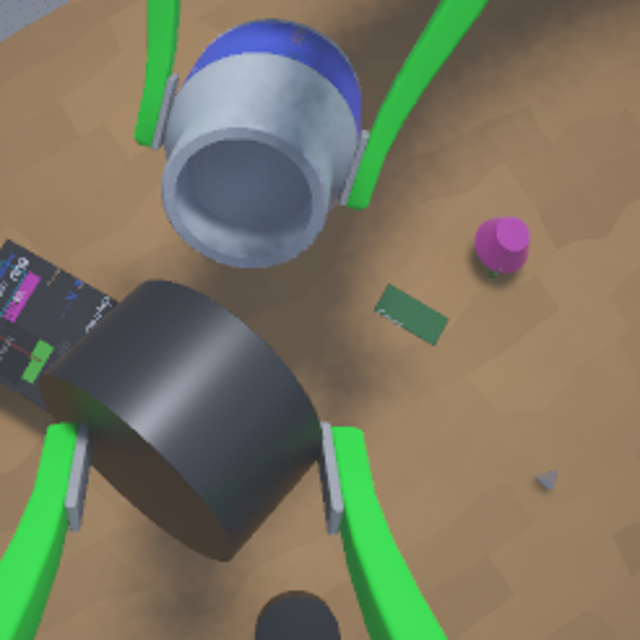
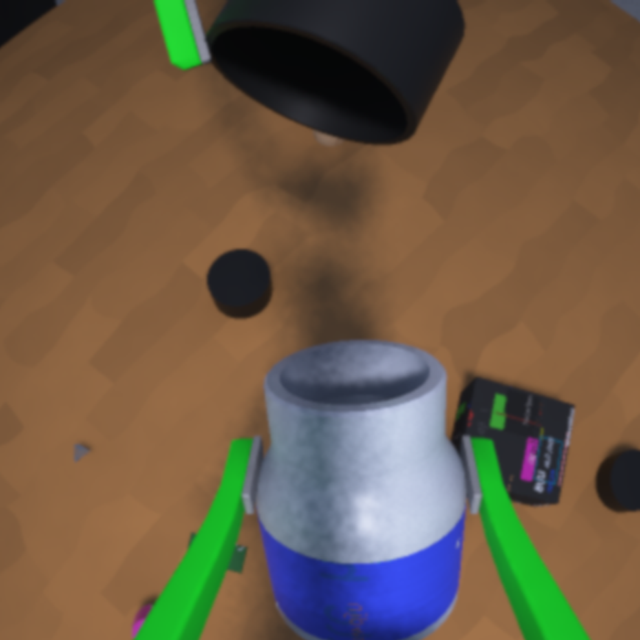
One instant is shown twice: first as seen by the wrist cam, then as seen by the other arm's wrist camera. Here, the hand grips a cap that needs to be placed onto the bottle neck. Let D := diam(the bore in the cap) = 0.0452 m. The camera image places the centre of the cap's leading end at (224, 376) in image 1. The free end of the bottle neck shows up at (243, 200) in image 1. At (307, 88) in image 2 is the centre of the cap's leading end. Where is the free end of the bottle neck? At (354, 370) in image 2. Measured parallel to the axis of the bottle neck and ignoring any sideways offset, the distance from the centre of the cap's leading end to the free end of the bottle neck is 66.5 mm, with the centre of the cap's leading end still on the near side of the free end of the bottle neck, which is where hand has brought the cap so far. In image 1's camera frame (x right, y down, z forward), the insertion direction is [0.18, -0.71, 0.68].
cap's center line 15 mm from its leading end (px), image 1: (173, 428)
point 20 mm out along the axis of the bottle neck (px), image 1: (230, 241)
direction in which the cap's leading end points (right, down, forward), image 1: [0.65, -0.69, 0.32]
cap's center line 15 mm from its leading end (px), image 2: (338, 36)
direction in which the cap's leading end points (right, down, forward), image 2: [-0.41, 0.90, 0.14]
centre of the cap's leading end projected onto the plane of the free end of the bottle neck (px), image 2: (327, 372)
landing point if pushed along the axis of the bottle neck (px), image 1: (268, 206)

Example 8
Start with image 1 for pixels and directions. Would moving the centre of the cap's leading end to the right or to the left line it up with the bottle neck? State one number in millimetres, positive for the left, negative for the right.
6.7

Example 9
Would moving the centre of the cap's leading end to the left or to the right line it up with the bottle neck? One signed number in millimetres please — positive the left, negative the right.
6.7

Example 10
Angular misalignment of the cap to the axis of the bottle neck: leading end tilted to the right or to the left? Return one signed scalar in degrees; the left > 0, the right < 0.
-26

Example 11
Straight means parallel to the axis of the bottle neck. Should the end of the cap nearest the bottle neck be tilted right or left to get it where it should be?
left

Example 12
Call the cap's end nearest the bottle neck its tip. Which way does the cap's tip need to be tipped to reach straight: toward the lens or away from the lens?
Away from the lens, by 23°.

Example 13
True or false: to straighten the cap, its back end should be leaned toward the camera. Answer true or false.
true
